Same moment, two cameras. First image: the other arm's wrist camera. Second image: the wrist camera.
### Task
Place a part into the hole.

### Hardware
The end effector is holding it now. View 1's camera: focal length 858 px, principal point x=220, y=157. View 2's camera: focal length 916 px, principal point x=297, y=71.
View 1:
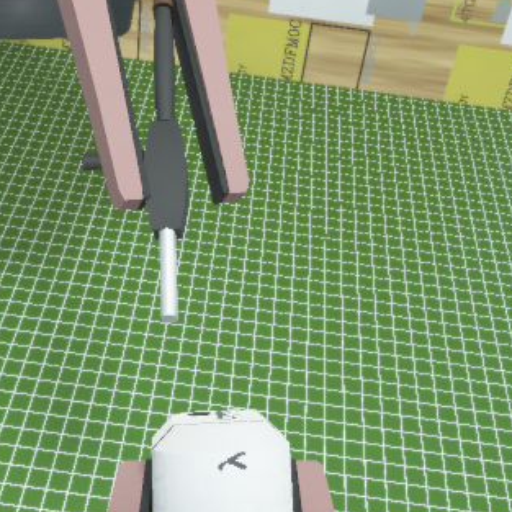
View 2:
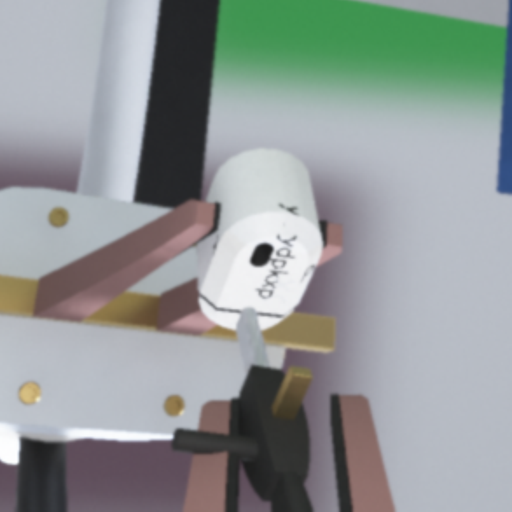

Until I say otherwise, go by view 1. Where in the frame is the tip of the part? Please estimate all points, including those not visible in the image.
x=169, y=319
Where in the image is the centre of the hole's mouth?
x=199, y=414
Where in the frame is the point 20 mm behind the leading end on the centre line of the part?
x=166, y=175
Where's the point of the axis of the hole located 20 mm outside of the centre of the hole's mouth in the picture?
x=193, y=253
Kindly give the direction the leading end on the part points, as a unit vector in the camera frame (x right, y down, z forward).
[0.04, 0.91, -0.41]
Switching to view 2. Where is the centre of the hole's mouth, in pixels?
x=261, y=255
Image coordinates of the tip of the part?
x=245, y=318
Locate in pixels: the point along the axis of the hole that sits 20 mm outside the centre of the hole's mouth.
x=276, y=375
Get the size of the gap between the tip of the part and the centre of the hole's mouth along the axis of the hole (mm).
11.8
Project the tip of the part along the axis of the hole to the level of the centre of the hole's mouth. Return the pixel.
x=239, y=251
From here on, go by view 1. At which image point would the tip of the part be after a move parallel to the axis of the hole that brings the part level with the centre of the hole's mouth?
x=172, y=415
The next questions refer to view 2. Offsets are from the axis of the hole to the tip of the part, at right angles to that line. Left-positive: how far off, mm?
3.1 mm
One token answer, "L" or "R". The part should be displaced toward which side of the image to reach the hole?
R
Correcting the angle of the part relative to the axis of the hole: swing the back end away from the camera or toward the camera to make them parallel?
away
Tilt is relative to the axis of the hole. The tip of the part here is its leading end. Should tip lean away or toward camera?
toward
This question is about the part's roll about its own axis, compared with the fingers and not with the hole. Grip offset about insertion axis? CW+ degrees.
+21.9°
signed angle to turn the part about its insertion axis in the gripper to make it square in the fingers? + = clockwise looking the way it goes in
-21.9°
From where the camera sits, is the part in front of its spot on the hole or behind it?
in front
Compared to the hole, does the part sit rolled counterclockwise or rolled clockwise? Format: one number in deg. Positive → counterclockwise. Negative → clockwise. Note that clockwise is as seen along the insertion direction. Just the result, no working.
-4.7
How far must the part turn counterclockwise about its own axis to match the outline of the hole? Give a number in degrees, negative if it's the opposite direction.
4.7
